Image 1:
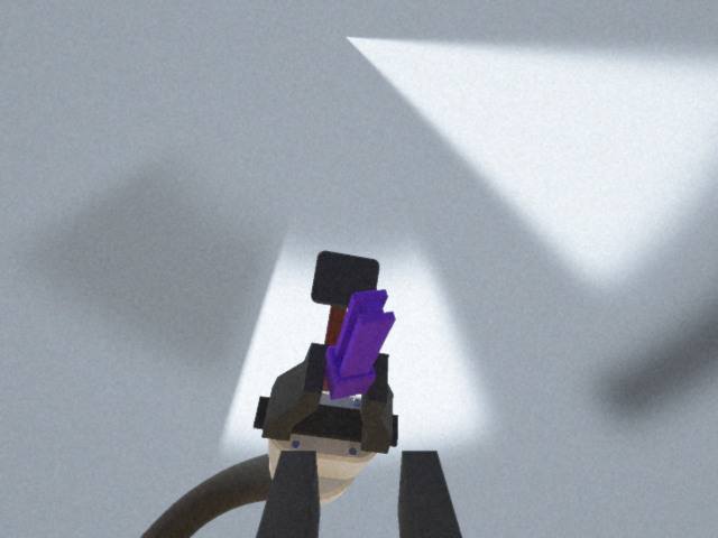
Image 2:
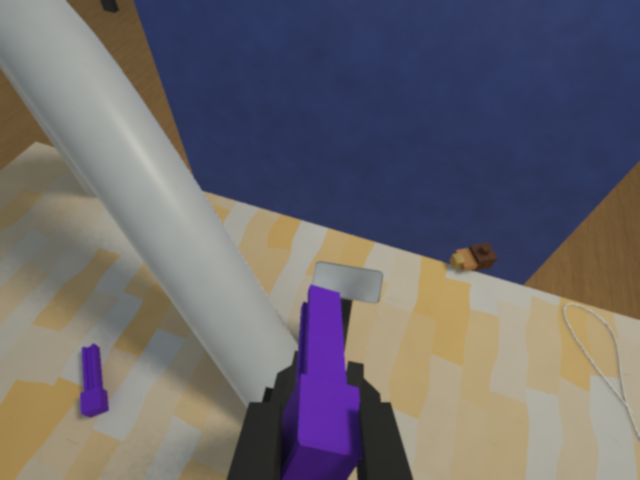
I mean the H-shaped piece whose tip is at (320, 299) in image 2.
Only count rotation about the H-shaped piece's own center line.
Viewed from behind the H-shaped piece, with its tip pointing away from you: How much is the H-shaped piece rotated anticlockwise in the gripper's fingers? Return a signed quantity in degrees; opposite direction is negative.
-19
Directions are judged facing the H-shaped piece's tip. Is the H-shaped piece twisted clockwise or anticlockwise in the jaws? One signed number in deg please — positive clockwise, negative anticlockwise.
-19
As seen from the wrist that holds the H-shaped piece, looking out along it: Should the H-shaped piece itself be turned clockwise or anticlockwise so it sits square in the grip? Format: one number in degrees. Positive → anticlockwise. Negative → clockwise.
19
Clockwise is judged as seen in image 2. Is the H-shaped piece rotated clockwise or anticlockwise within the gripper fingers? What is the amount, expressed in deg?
clockwise, 19°
